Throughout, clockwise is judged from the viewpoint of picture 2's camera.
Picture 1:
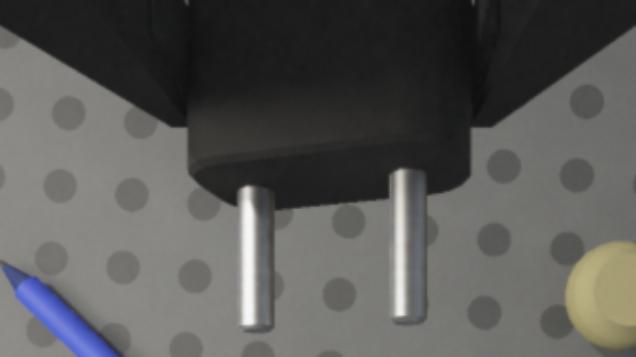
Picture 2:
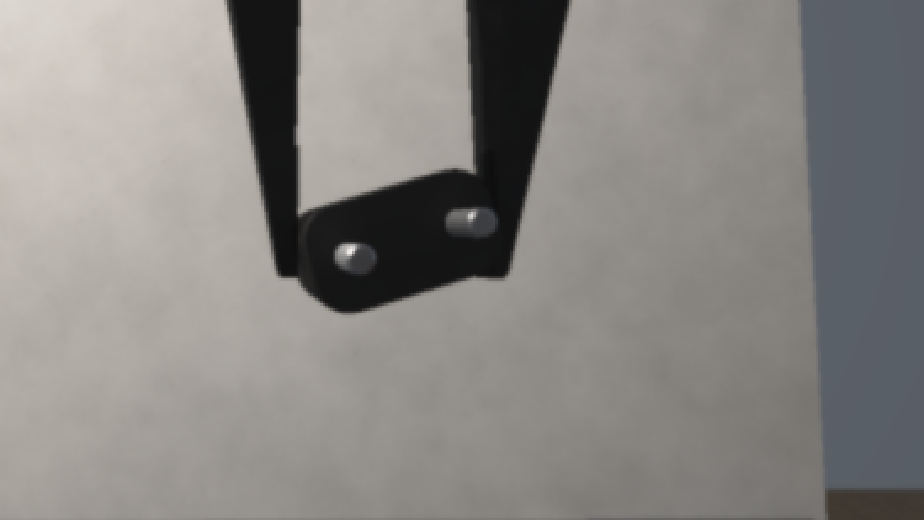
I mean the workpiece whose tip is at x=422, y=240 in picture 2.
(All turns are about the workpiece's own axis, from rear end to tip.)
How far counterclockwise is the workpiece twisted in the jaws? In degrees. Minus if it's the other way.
17

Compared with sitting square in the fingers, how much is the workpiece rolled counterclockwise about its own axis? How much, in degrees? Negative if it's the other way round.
17
